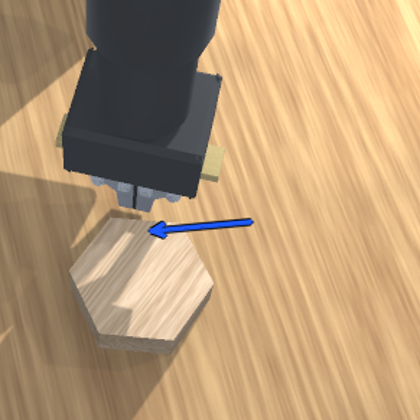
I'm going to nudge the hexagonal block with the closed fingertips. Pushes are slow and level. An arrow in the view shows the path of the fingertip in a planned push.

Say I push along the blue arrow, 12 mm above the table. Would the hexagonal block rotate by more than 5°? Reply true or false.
true

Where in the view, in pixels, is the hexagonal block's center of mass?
[140, 285]

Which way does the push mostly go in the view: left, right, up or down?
left
